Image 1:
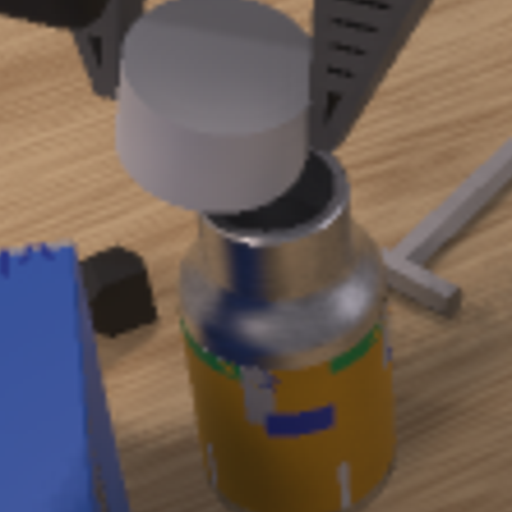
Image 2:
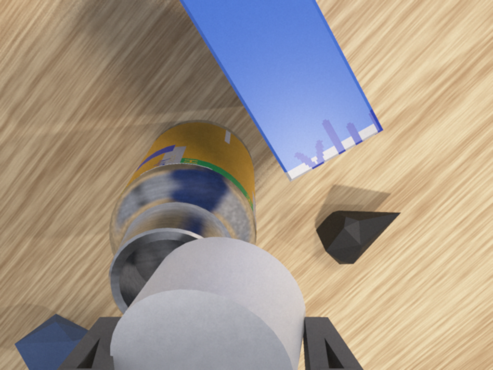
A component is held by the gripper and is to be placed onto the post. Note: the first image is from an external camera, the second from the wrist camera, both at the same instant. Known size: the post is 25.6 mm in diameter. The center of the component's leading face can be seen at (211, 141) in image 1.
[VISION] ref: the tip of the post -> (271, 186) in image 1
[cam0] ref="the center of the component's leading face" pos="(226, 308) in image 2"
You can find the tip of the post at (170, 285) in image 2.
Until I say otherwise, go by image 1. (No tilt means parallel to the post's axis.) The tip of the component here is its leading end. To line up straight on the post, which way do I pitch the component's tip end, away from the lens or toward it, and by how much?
Toward the lens, 6°
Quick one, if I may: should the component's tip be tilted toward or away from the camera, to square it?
Toward
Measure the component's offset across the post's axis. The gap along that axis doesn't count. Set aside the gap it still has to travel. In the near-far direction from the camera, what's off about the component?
It's too far from the camera.
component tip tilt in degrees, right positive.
-10
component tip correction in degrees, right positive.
10
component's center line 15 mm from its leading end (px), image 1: (219, 78)
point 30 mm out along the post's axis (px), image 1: (256, 47)
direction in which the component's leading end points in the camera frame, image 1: [-0.15, 0.66, 0.74]
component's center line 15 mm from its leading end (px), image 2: (205, 357)
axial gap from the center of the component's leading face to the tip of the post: 4.2 mm
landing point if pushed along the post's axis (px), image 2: (227, 296)
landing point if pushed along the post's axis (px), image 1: (213, 160)
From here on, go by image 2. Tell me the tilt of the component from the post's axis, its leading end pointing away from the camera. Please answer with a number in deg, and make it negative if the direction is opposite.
-2
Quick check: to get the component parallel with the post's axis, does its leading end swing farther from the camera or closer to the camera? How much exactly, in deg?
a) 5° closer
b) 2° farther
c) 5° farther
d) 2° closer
b
